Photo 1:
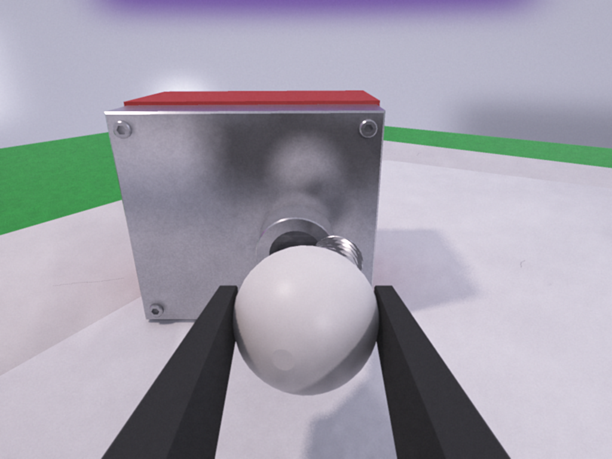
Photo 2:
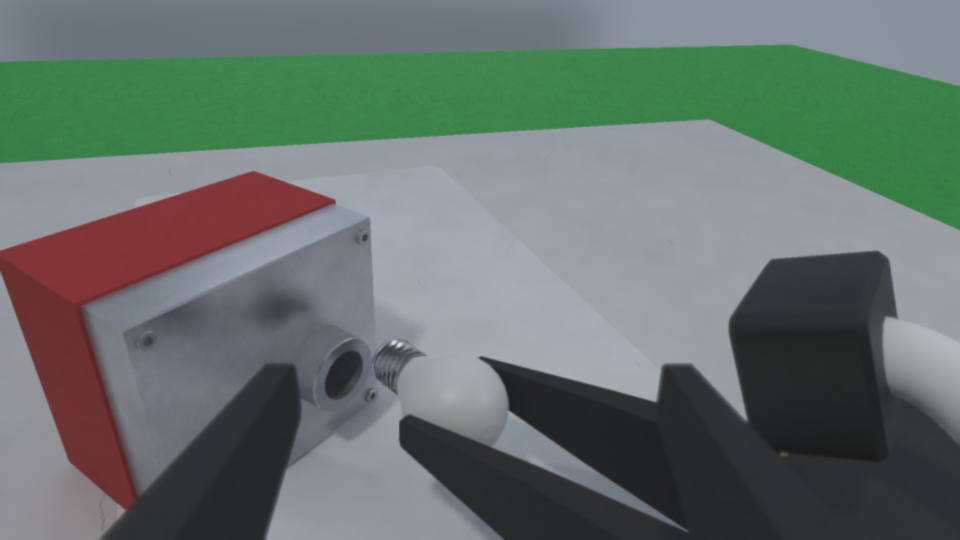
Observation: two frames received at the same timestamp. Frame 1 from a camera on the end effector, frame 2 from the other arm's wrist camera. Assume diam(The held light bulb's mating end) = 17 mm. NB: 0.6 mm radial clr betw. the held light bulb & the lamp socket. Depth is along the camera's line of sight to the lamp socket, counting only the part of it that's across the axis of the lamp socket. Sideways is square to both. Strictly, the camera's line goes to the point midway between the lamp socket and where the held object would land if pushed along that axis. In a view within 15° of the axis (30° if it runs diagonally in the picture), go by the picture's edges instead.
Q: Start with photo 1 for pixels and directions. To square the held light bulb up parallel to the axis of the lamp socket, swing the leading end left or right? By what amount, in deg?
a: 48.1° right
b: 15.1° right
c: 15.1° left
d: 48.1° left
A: c

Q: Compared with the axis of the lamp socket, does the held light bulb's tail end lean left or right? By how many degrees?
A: 15.1° left

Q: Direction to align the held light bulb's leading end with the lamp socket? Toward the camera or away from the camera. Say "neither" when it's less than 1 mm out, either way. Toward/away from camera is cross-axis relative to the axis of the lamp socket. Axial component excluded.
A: Away

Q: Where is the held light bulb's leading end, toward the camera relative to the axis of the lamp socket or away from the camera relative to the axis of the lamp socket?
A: Toward

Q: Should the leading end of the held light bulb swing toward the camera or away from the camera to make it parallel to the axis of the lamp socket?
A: Toward

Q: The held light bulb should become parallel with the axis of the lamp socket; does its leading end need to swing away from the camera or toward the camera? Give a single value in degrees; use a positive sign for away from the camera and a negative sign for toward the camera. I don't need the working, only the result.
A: -6.9

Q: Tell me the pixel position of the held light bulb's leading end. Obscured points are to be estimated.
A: (337, 259)

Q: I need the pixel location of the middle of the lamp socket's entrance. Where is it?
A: (295, 255)

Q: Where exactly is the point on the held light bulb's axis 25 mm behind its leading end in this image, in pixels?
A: (318, 294)

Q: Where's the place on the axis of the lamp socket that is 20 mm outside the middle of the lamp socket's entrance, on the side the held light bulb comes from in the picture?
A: (294, 286)

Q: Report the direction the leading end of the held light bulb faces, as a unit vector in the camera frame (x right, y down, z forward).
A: [0.27, -0.29, 0.92]

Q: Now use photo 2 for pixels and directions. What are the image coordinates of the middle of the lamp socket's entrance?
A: (344, 375)

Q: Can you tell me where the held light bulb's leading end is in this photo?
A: (390, 359)

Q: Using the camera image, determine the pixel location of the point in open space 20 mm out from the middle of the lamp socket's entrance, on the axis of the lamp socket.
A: (387, 398)

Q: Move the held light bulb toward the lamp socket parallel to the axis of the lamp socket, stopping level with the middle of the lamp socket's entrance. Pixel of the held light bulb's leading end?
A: (370, 349)

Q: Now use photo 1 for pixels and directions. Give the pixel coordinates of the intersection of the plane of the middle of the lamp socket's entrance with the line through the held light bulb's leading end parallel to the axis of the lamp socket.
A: (335, 246)
